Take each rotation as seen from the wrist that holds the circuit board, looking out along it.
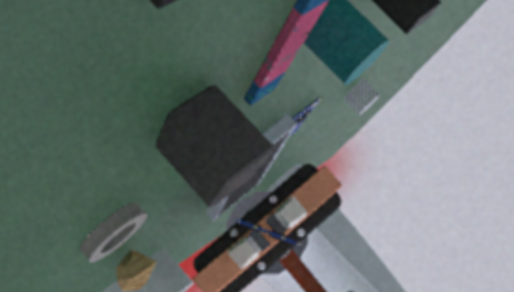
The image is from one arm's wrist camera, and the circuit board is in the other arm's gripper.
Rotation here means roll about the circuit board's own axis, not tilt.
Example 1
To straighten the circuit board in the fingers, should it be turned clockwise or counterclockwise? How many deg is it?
28 deg counterclockwise
